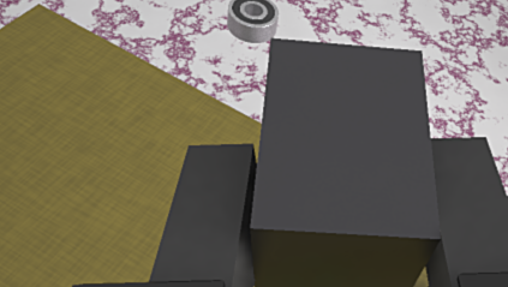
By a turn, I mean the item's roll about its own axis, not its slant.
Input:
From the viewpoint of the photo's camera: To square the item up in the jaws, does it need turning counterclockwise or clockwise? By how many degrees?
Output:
7° counterclockwise
